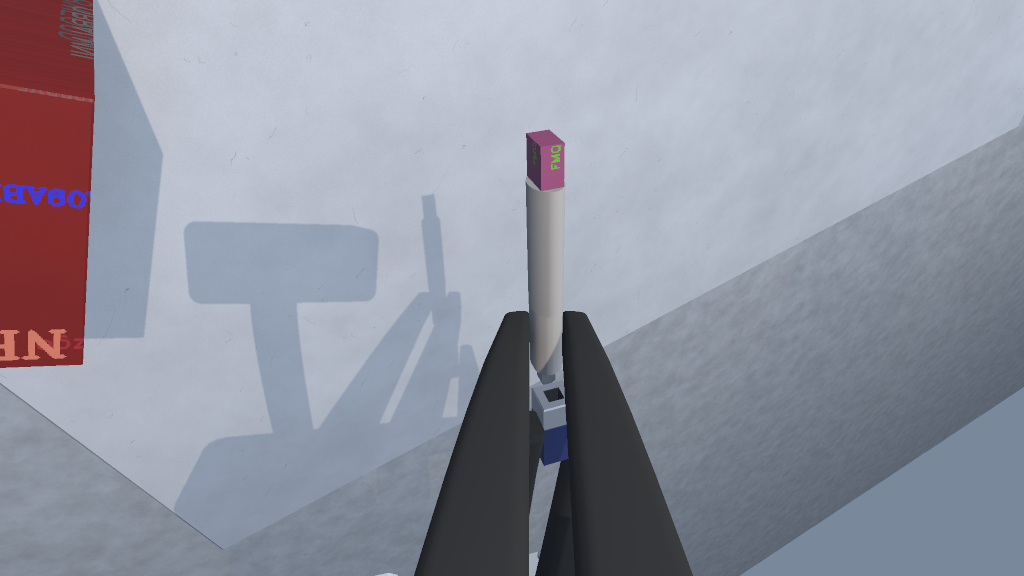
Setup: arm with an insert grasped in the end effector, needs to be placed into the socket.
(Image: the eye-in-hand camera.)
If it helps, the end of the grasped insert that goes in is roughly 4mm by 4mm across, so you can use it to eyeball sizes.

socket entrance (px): (553, 394)
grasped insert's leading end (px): (546, 381)
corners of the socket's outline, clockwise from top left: (543, 391), (558, 387), (563, 397), (549, 401)
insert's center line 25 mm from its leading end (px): (545, 310)
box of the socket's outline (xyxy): [543, 387, 563, 401]
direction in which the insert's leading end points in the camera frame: [0.03, 0.82, 0.57]
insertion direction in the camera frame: [0.03, 0.82, 0.57]
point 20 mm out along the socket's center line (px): (554, 341)
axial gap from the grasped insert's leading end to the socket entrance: 7 mm
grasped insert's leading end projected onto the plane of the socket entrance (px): (546, 397)
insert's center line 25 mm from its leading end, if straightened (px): (545, 310)

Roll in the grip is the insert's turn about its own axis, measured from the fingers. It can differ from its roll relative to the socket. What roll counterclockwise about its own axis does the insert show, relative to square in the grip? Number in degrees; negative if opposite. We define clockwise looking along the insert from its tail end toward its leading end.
21

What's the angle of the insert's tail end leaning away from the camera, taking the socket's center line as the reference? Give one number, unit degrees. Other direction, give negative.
0

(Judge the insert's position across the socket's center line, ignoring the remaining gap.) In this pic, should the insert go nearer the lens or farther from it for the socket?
Farther

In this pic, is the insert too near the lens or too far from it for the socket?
Too near

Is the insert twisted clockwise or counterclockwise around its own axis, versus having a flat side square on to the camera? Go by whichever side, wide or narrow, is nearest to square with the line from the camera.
counterclockwise

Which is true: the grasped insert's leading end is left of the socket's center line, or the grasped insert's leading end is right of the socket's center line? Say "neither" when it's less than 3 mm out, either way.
neither

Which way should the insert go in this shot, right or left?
It should go right.
